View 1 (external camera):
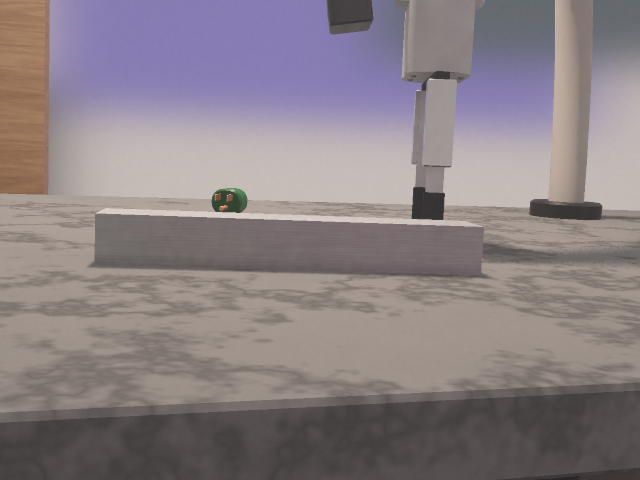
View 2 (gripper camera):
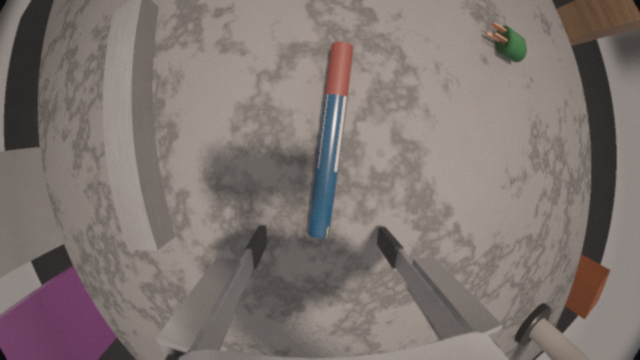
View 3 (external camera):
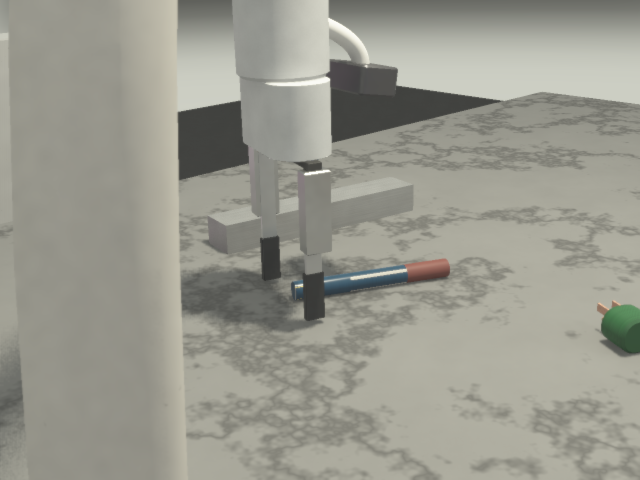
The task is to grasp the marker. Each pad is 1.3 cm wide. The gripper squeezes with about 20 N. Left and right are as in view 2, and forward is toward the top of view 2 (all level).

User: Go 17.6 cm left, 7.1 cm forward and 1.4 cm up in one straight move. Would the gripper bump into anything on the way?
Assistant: Yes.
